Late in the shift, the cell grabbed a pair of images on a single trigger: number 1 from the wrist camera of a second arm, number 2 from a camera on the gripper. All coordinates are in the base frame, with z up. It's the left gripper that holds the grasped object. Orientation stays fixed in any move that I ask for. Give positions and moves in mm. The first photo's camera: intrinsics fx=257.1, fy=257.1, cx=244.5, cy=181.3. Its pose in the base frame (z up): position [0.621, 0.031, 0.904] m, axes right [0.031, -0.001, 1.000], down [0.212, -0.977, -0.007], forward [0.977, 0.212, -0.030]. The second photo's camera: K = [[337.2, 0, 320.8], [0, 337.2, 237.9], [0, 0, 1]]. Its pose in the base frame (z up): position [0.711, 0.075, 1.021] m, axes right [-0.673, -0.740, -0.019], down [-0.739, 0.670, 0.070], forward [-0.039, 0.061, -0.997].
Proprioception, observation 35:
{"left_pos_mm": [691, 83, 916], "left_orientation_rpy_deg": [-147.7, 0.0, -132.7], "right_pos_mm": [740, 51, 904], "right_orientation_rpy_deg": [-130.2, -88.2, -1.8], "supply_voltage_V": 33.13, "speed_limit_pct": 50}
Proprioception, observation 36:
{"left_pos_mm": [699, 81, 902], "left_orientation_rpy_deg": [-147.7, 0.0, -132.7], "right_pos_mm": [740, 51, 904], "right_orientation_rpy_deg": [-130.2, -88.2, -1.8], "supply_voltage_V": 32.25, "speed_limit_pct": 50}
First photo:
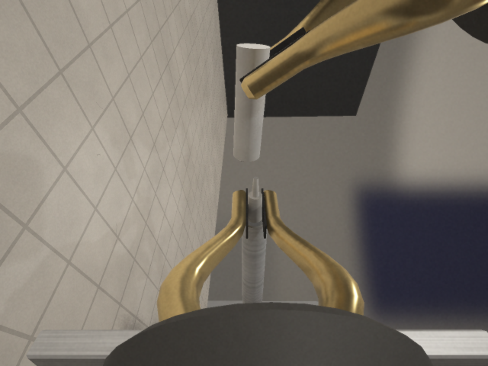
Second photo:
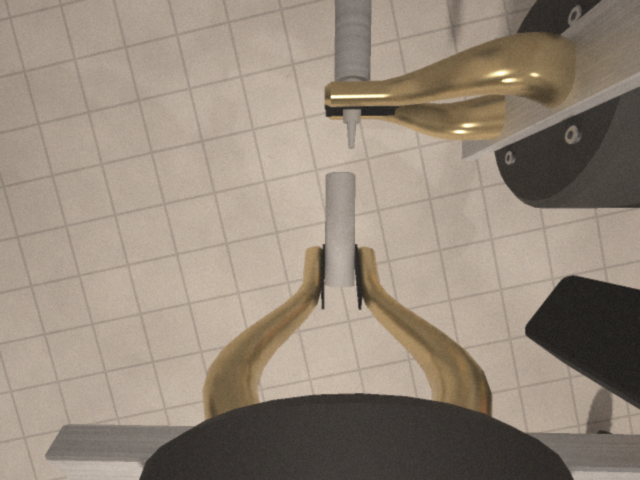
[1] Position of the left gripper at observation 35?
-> [691, 83, 916]
